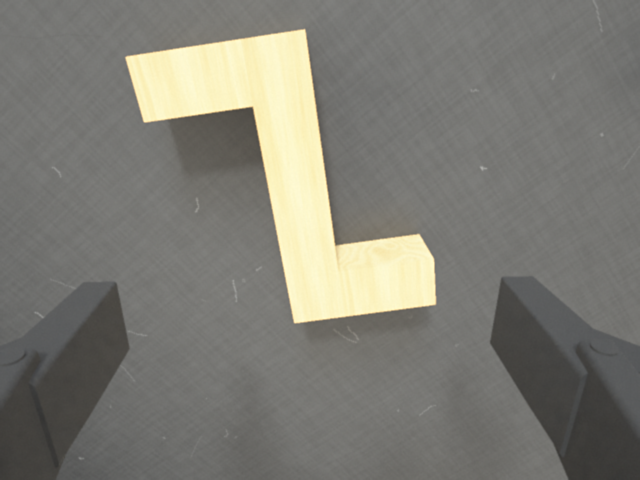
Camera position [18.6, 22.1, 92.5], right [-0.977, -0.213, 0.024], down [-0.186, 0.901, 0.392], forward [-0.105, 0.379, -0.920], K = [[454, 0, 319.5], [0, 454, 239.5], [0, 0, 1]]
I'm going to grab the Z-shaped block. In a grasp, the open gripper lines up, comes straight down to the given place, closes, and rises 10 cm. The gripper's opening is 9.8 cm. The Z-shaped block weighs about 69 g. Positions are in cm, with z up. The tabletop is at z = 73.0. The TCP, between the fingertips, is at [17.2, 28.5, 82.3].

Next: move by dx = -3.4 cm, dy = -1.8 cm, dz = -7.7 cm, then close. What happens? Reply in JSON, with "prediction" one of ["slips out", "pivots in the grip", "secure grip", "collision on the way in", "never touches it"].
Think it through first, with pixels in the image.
Open fingertips: [280, 191] and [517, 189]
Their height above the table: 1.6 cm
Way in: a finger hits the Z-shaped block at [276, 172].
Answer: {"prediction": "collision on the way in"}

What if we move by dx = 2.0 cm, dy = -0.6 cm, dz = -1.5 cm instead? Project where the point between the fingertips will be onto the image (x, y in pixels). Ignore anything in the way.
[245, 255]

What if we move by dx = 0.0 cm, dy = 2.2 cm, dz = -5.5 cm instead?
[298, 284]

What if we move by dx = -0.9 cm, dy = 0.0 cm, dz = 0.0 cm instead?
[344, 320]

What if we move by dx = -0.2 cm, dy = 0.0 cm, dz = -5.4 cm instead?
[314, 236]

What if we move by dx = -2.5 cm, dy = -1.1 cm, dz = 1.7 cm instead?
[429, 335]

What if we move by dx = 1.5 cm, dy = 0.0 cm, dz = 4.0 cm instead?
[230, 422]

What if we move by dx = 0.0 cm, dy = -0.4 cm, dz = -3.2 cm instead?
[313, 249]

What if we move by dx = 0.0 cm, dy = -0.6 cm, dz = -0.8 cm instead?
[315, 280]
